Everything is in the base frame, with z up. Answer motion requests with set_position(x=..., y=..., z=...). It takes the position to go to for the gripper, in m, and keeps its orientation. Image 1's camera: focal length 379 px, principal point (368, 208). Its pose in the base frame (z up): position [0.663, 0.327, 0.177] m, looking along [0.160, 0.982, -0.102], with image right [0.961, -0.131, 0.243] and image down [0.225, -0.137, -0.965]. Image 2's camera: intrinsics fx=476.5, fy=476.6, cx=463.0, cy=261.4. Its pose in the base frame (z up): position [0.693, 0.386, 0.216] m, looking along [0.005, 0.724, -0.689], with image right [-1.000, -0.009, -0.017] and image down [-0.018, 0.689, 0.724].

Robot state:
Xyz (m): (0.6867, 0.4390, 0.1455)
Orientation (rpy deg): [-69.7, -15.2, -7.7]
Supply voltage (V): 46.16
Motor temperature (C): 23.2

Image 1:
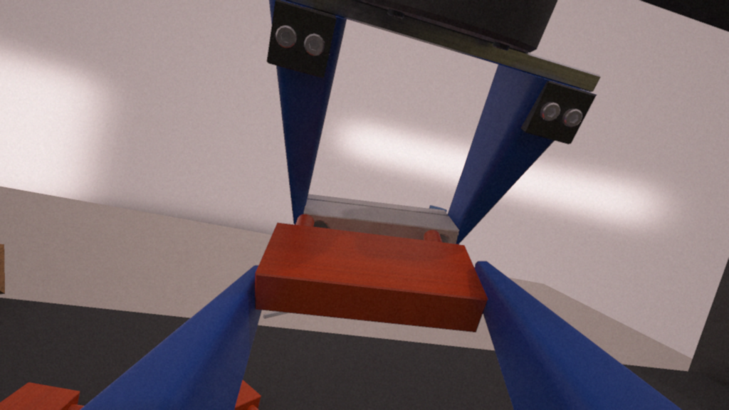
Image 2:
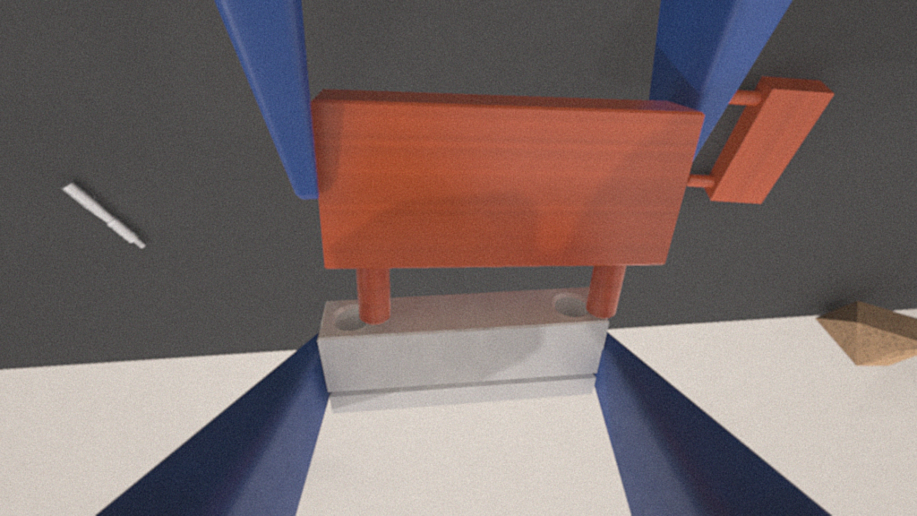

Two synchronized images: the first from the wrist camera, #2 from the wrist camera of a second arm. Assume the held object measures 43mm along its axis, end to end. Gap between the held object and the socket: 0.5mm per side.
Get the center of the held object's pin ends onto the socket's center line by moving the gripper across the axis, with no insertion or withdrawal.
set_position(x=0.6923, y=0.4397, z=0.1424)
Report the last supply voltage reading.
46.16 V
